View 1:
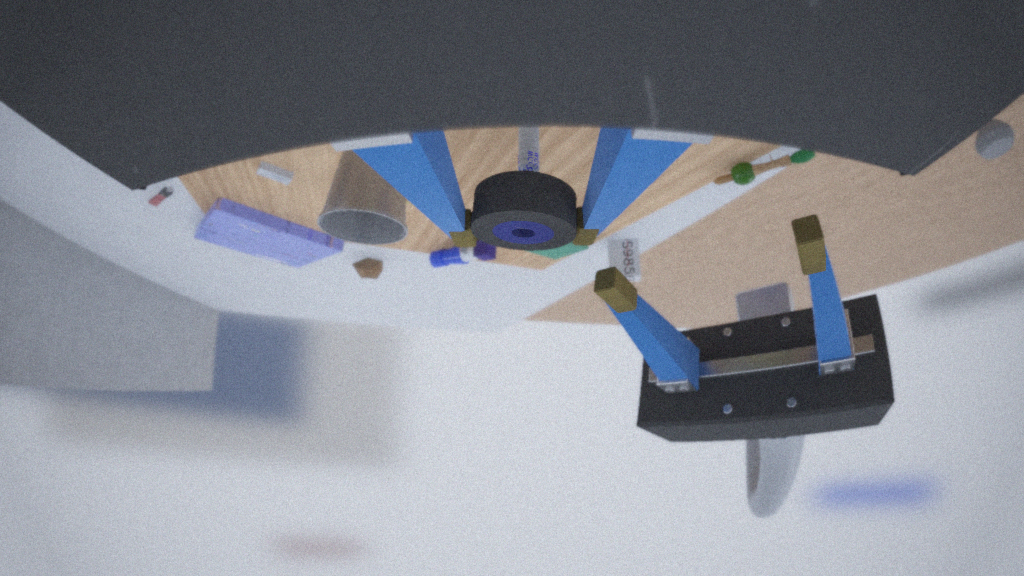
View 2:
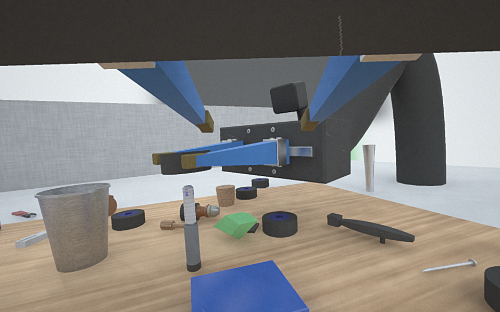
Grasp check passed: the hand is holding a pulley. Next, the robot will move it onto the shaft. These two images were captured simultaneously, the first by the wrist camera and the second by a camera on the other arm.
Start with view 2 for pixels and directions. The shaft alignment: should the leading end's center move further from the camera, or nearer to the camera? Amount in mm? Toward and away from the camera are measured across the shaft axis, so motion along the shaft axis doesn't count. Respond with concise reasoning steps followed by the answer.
View 2: leading end at (187, 171), shaft at (187, 185)
View 1: leading end at (525, 195), shaft at (528, 172)
Let g be the gap along the axis, d the offset away from view 2's camera, and s the offset to the right in view 2
s ≈ 0.6 mm
In view 2 it looks 11.2 mm out along the axis: 0.98 g + 0.18 d = 11.2
In view 1 it looks -1.2 mm across the axis (right is positive): -0.87 d + 0.5 s = -1.2
Solving: g = 11.1 mm, d = 1.7 mm
So: Nearer, 1.7 mm

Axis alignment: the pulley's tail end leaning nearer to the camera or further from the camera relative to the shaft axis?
Further
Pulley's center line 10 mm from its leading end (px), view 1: (524, 219)
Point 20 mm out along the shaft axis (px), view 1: (528, 218)
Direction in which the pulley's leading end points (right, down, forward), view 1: [0.06, -0.97, 0.24]
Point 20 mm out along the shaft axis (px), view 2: (185, 160)
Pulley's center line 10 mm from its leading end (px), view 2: (186, 158)
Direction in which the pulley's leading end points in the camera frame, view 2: [0.09, 1.00, 0.04]
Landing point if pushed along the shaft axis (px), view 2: (188, 185)
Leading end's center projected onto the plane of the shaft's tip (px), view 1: (525, 170)

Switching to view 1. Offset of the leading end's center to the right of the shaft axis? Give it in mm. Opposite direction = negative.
-1.2

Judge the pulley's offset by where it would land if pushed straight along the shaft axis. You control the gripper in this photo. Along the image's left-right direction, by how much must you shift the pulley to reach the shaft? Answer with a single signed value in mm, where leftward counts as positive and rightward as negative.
-1.2 mm

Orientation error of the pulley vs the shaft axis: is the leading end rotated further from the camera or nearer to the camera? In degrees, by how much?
0°

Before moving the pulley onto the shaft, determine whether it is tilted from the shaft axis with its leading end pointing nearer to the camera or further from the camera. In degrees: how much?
0°
